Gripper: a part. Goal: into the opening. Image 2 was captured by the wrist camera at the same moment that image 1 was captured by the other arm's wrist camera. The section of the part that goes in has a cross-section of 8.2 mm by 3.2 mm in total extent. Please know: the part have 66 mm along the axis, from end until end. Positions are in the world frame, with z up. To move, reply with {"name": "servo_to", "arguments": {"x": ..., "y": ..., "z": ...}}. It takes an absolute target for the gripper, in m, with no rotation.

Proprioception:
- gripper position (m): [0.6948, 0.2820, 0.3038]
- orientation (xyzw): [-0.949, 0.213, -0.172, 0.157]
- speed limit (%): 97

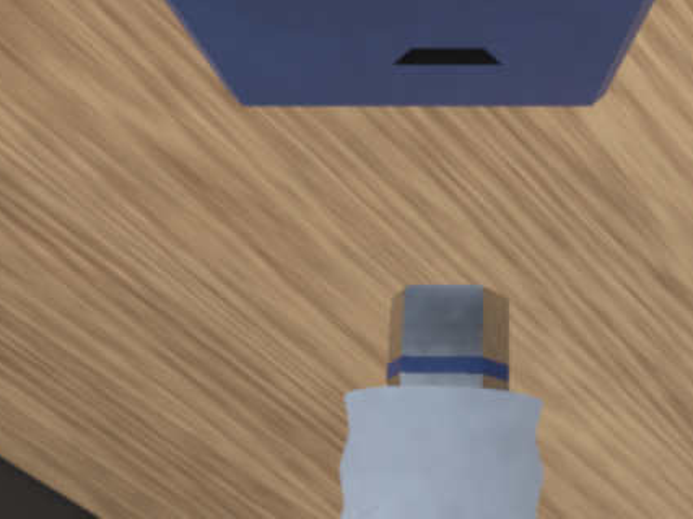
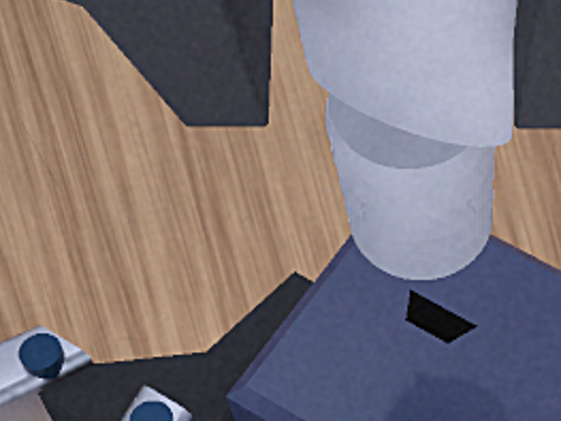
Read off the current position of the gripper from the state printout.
[0.6948, 0.2820, 0.3038]
